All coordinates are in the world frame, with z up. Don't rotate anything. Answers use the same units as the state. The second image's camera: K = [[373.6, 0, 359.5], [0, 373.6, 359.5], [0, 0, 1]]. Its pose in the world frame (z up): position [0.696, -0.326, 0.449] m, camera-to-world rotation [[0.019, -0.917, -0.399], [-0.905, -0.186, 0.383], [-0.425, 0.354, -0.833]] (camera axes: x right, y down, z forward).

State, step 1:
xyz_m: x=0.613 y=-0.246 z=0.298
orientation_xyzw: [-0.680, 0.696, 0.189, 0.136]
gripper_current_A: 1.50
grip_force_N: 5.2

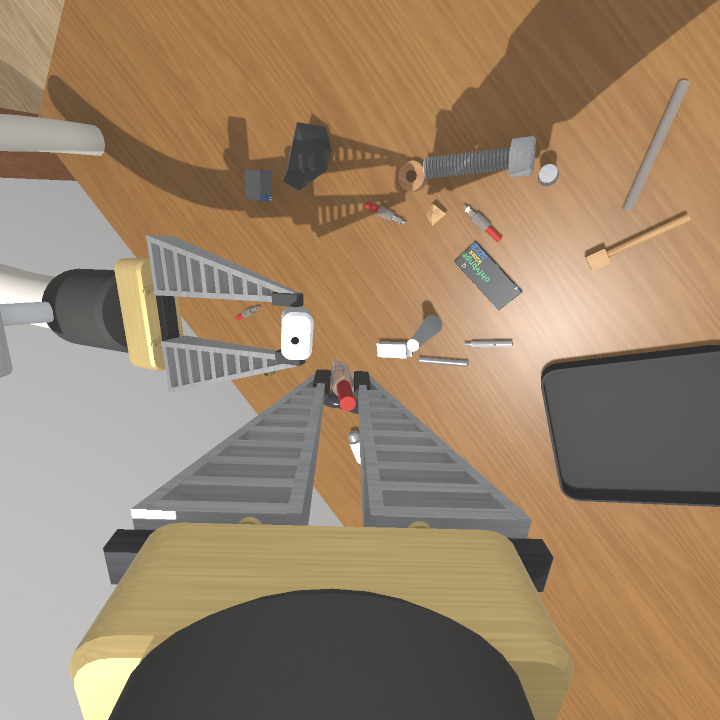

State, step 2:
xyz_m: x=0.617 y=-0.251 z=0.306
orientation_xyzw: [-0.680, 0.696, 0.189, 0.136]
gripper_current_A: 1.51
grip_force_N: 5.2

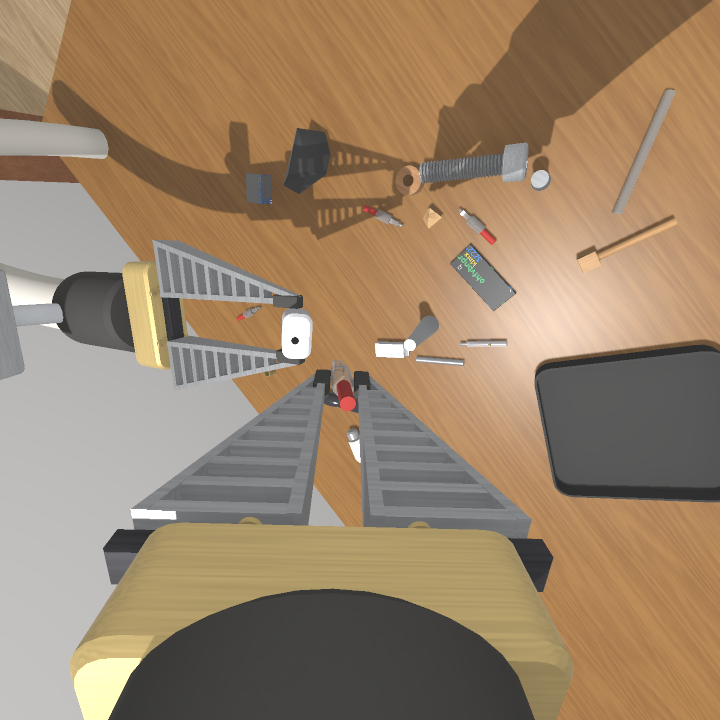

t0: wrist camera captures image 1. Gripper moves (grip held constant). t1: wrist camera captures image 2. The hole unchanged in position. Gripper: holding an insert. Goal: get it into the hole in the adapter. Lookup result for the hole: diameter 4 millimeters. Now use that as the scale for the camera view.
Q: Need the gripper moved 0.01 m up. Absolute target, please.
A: x=0.617 y=-0.251 z=0.316
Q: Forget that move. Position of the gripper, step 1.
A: x=0.613 y=-0.246 z=0.298
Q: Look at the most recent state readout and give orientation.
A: [-0.680, 0.696, 0.189, 0.136]
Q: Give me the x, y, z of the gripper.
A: x=0.617 y=-0.251 z=0.306
